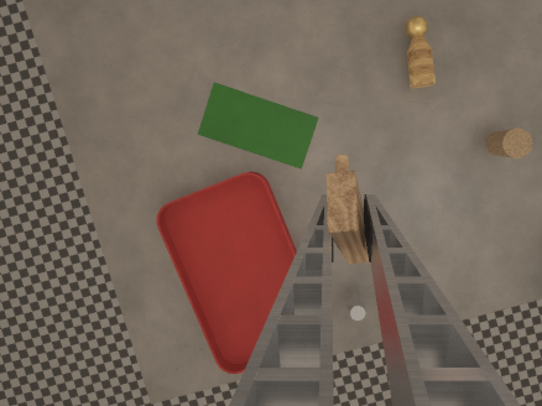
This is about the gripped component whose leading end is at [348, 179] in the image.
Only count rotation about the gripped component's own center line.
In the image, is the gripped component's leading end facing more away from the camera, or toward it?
Away
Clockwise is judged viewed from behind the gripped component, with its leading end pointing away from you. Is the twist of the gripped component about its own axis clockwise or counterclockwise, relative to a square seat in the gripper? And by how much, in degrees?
10° counterclockwise
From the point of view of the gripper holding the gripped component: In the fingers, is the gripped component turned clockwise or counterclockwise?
Counterclockwise
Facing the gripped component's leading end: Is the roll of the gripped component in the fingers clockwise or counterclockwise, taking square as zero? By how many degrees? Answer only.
10° clockwise
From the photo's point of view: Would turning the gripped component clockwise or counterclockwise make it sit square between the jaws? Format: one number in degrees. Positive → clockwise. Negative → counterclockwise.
10
